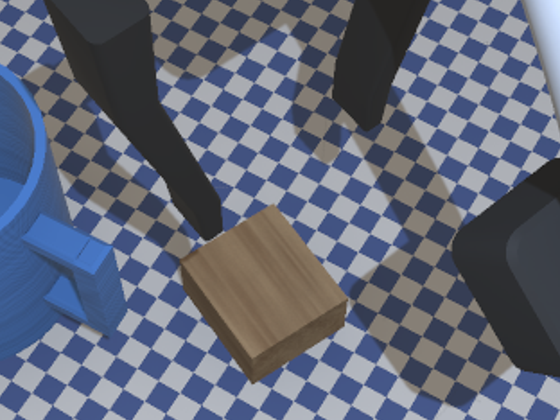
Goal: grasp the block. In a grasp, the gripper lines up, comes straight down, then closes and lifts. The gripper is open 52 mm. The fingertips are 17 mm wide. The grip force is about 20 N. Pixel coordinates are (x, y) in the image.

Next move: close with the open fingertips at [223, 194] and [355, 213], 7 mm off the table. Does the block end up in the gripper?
No.
